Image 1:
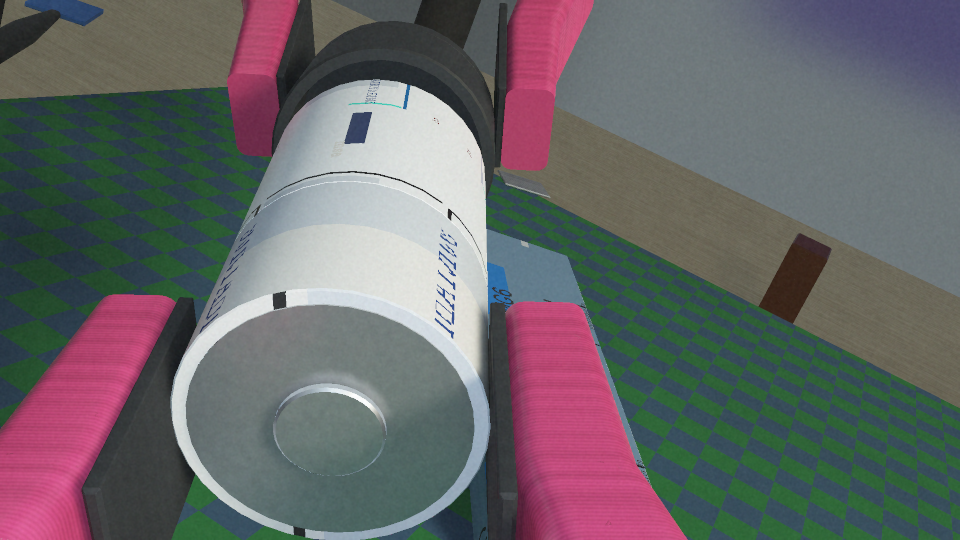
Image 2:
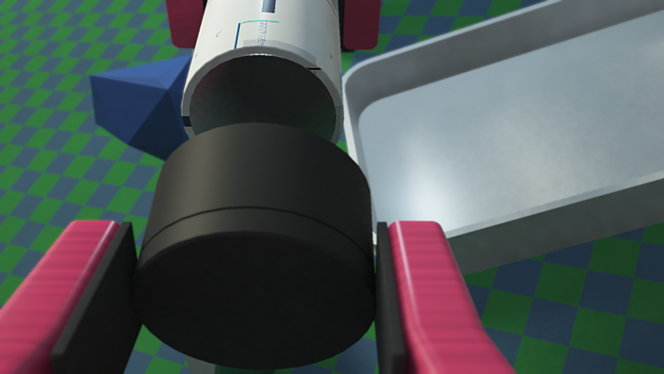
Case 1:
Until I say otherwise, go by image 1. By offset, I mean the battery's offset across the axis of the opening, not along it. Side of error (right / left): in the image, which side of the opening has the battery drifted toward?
Right
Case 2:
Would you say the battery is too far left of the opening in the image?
No
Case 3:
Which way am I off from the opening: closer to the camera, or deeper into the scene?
Closer to the camera.
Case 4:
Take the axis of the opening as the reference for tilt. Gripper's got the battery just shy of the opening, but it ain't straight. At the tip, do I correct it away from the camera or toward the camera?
Away
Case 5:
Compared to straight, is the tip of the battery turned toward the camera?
Yes
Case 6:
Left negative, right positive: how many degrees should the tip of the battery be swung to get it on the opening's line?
3°
